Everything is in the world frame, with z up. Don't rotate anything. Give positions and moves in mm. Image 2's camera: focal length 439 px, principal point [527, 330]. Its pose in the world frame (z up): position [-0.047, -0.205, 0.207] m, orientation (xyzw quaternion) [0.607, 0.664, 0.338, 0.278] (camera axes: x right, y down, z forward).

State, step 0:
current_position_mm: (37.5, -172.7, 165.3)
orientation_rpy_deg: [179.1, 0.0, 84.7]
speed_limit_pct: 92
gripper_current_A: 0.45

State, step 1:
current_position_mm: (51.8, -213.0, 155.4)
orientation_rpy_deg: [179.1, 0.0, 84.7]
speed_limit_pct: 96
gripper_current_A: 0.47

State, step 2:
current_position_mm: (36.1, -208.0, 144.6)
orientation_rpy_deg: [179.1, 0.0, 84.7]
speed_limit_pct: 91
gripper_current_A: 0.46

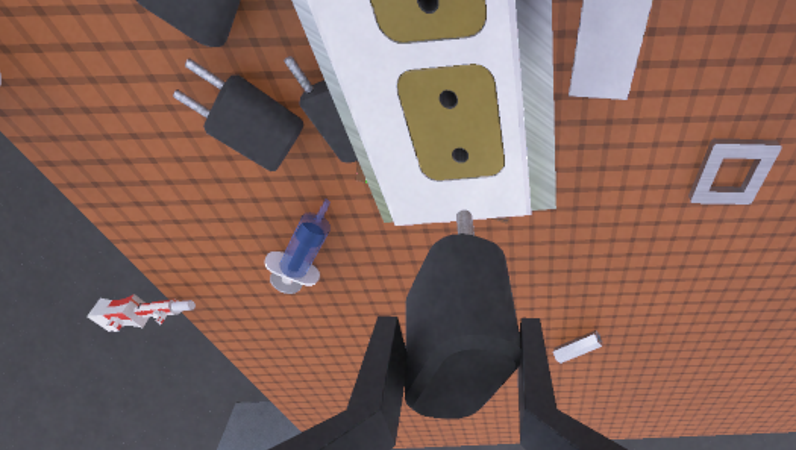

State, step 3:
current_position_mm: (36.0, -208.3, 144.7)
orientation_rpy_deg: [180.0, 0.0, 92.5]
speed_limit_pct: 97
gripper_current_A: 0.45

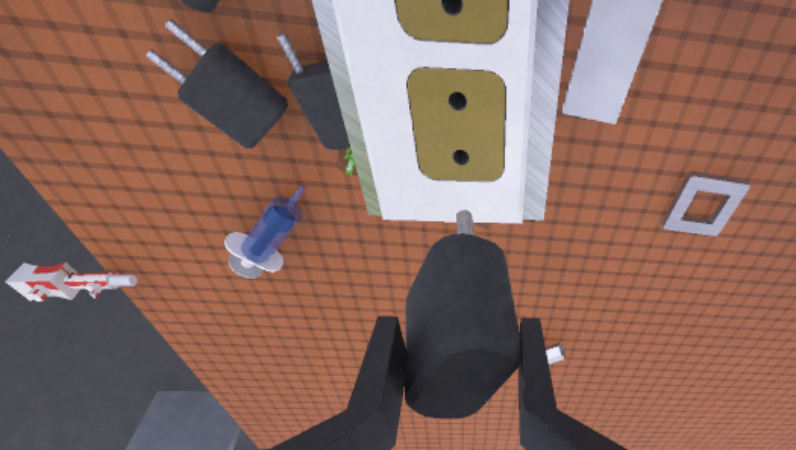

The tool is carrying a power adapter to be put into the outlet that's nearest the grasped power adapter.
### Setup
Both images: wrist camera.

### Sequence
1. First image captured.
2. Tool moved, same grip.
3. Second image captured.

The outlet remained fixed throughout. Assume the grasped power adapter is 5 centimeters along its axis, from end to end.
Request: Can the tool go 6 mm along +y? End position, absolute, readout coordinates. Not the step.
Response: (36.0, -202.3, 144.7)

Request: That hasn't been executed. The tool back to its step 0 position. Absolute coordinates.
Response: (37.5, -172.7, 165.3)
